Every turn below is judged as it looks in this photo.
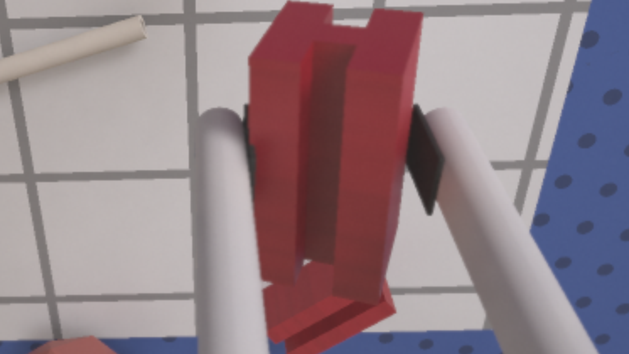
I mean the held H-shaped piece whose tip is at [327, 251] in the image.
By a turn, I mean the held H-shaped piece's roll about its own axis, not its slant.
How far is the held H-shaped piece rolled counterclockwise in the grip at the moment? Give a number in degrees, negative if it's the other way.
-21
